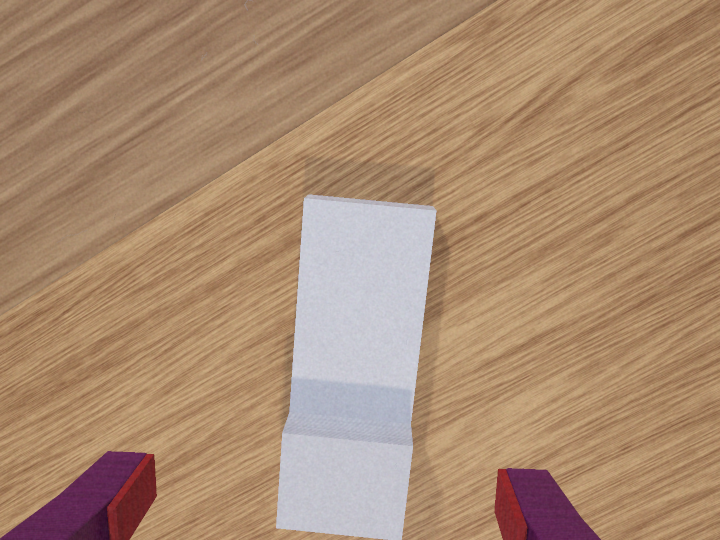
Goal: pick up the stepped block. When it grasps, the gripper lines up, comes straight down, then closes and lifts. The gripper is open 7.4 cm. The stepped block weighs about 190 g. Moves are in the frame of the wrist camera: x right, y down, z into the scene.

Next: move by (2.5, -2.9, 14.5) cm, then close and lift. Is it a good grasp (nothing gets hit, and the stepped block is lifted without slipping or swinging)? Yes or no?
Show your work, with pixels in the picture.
Open fingertips: (318, 304) and (477, 309)
Their height above the table: 1.2 cm
Way in: a finger hits the stepped block at (314, 317).
Answer: No
